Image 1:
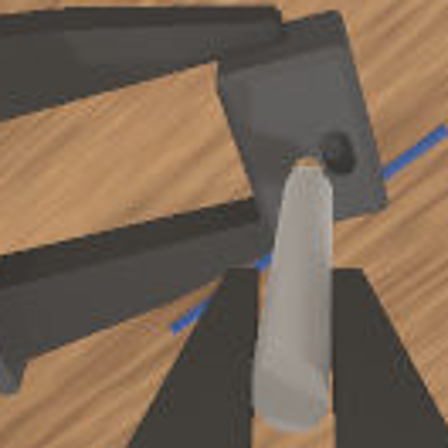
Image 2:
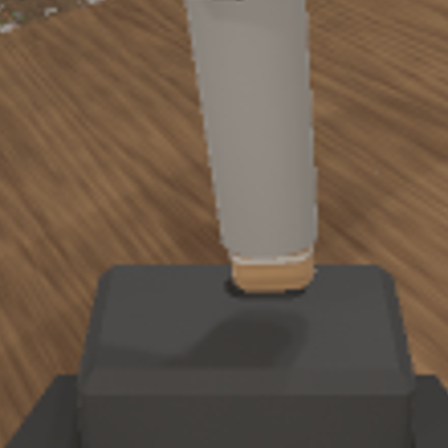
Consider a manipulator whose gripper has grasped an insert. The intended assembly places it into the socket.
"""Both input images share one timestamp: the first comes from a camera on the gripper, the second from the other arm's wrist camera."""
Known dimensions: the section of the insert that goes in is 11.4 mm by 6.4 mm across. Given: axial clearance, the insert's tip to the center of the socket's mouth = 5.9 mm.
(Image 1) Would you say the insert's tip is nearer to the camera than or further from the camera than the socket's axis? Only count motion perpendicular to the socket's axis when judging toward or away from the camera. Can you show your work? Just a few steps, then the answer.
Image 1: tip at (310, 178), socket at (338, 154)
Image 2: tip at (274, 277), socket at (265, 285)
Let g be the gap along the axis, d the offset away from image 1's camera, and s the offset to the right in image 1
s ≈ -6.9 mm
In image 1 it looks 4.8 mm out along the axis: 0.51 g + 0.86 d + 0.03 s = 4.8
In image 2 it looks 1.1 mm out along the axis: 0.84 g - 0.08 d + 0.54 s = 1.1
Solving: g = 6.0 mm, d = 2.3 mm
Answer: further
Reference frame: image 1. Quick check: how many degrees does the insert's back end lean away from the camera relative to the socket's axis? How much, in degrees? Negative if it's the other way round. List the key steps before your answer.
Tip at (310, 178)
50 mm back along its center line: (297, 308)
If it were straight, that would be at (320, 326)
The difference has a component of 18.4 px nearer to the camera
At about 4.33 px/mm, that's 18.4 / 4.33 = 4.2 mm
Its back end leans asin(4.2 / 50) = 5° that way, so its tip points further from the camera
Answer: -5
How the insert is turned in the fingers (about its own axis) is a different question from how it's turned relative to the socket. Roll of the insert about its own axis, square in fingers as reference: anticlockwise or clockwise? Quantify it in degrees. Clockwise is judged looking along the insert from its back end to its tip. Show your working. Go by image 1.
Across its tip, its midline runs from (297, 181) to (323, 176)
Square in the fingers, that would run from (296, 178) to (323, 179)
So it's rolled about 13° anticlockwise
Answer: anticlockwise, 13°
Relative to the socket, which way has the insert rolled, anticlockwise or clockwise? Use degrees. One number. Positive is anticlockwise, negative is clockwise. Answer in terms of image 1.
-3
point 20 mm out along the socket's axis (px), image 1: (343, 202)
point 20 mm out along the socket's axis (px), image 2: (266, 164)
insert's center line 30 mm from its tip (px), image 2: (254, 84)
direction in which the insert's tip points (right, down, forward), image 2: [0.10, 0.84, 0.53]
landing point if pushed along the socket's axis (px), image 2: (273, 313)
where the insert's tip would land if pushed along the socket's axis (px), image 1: (309, 165)
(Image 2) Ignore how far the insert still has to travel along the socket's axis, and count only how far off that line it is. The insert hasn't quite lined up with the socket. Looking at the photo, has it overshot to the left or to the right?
It has overshot to the right.
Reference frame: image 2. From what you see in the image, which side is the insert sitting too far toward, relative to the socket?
The right
